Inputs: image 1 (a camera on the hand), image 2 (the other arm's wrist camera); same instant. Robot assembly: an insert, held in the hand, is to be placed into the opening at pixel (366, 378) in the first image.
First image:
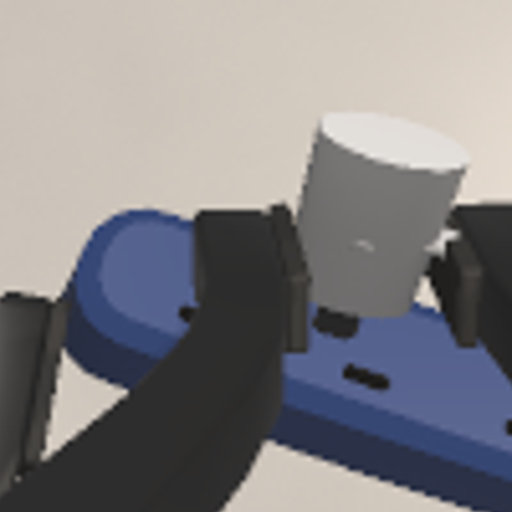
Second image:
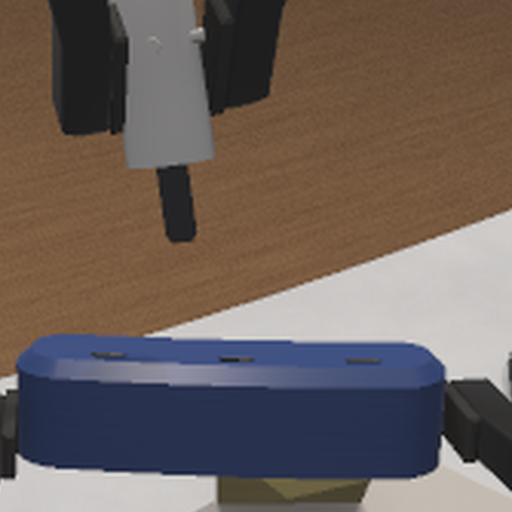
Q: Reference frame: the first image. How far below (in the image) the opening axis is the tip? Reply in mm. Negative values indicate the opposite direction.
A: 1
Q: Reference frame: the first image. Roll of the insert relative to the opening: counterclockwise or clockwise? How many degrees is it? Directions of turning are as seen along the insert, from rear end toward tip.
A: Unclear from this view: somewhere between 16 deg clockwise and 14 deg counterclockwise. A closer look or another angle would help.
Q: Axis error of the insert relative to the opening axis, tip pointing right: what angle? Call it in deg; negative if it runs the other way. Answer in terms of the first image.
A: 8
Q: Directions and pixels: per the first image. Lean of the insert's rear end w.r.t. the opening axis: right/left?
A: left
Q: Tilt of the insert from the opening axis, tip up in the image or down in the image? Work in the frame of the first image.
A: down
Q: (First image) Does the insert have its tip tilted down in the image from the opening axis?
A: yes
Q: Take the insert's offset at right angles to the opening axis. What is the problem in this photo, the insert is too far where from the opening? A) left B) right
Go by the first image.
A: A
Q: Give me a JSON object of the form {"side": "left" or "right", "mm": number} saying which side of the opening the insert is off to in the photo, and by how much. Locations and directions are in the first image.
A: {"side": "left", "mm": 8}
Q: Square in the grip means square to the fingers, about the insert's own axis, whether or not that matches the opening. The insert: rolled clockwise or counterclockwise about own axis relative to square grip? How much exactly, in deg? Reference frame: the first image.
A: Can't tell exactly from this view: somewhere between 28 deg clockwise and 3 deg counterclockwise. A closer look or another angle would help.
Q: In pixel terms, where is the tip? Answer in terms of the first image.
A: [332, 333]
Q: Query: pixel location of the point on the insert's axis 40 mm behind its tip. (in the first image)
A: [387, 161]
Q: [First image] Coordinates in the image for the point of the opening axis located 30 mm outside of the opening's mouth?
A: [454, 287]
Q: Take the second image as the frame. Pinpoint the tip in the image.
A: [182, 242]
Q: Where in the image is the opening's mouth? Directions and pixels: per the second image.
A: [235, 359]
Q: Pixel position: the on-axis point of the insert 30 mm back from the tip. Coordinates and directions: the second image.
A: [150, 21]
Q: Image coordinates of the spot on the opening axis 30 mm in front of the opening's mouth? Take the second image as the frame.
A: [240, 148]
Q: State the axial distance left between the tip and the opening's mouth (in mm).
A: 18 mm
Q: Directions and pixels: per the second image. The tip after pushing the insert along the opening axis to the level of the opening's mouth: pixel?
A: [180, 366]
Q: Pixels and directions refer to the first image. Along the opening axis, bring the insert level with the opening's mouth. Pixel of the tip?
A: [288, 384]
